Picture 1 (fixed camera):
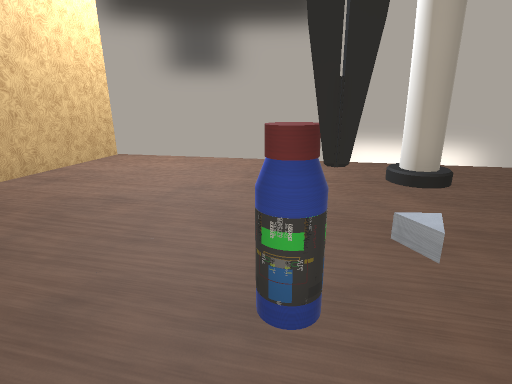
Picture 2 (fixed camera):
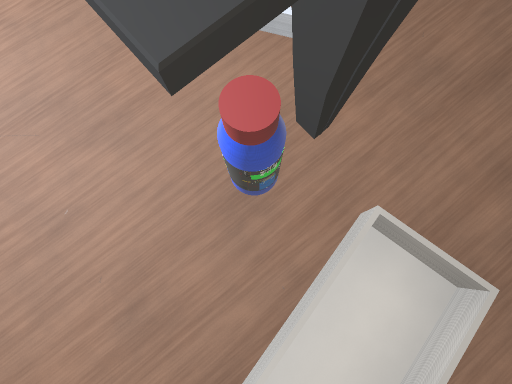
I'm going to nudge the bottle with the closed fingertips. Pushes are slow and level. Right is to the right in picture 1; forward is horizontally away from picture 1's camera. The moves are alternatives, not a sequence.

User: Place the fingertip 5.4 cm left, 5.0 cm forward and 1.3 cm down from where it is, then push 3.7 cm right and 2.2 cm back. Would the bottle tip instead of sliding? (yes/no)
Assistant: yes

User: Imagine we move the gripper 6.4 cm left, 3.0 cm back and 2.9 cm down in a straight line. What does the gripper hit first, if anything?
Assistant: Nothing
